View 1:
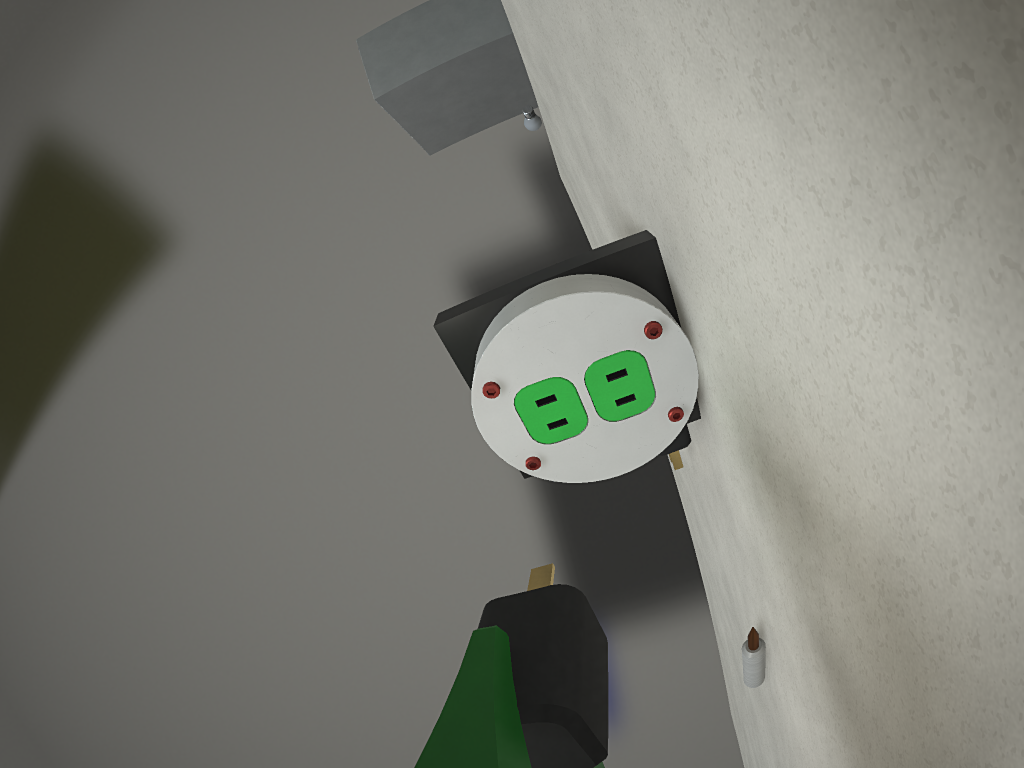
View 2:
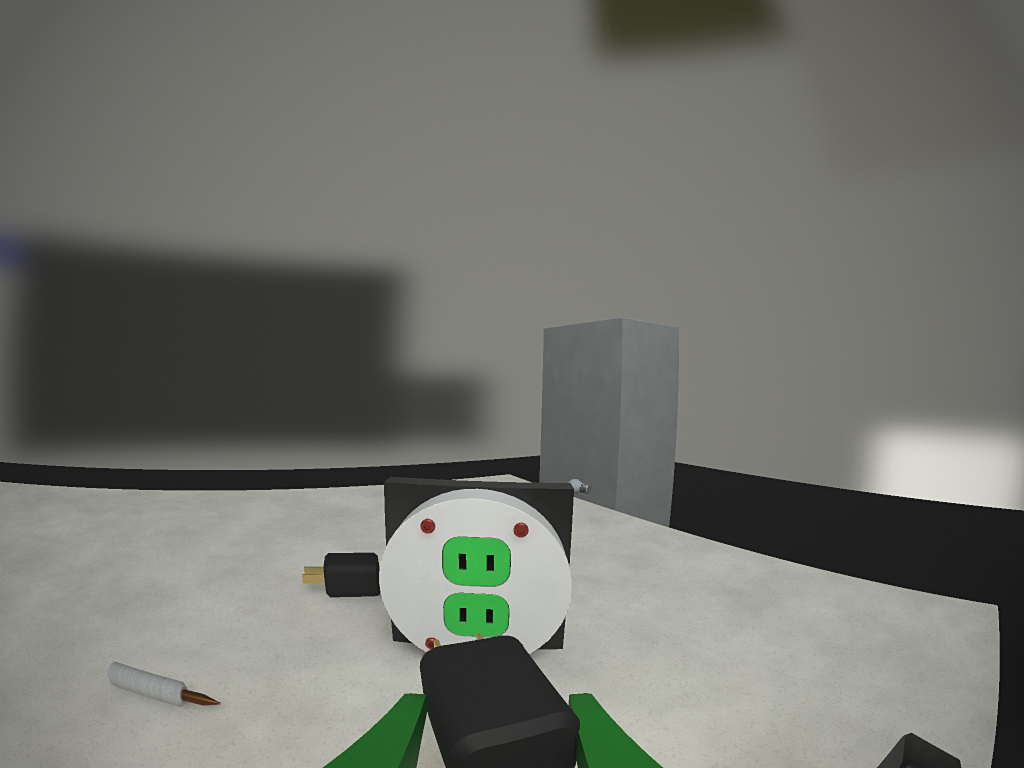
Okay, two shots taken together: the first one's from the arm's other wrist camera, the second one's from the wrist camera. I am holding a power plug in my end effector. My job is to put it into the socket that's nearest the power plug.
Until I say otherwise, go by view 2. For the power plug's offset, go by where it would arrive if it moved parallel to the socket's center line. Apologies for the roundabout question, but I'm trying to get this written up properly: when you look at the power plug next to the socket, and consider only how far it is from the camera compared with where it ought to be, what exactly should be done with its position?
Move it farther from the camera
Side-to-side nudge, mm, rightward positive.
1.1 mm
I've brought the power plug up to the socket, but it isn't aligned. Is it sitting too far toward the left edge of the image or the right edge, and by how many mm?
The left edge, 1.1 mm
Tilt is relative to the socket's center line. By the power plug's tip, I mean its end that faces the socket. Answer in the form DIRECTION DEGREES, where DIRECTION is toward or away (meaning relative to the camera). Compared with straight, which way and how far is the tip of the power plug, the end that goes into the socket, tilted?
away 4.1
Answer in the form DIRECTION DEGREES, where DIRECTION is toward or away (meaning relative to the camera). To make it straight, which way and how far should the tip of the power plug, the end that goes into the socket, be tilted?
toward 4.1
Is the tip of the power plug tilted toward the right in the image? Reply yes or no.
no
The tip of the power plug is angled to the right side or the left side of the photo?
It is angled to the left side.
